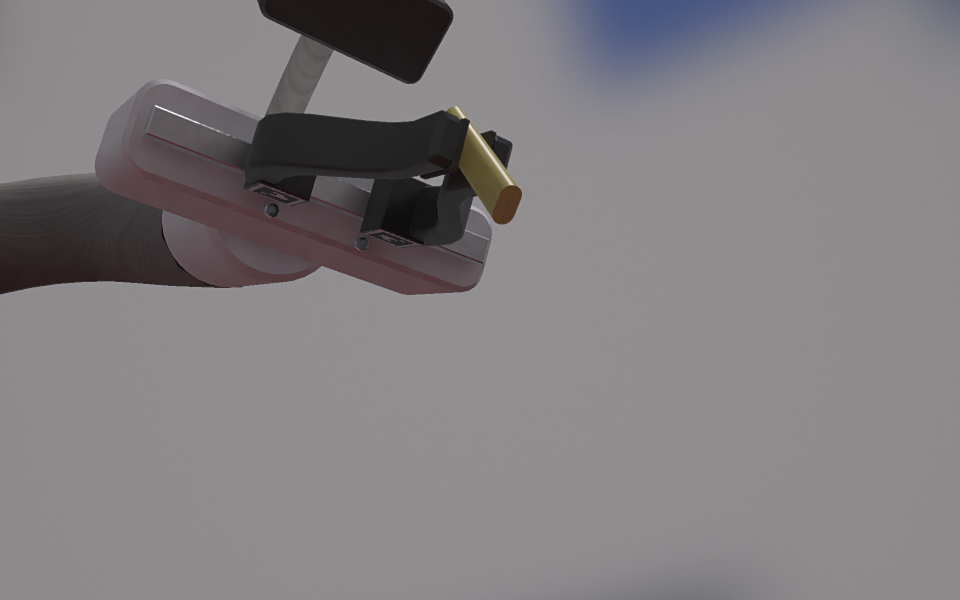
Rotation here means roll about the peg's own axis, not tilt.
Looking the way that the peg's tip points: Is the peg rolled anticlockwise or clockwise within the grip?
Clockwise
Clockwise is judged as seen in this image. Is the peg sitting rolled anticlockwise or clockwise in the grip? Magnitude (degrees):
10 degrees anticlockwise
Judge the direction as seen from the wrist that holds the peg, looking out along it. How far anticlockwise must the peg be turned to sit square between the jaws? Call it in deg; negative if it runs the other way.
10
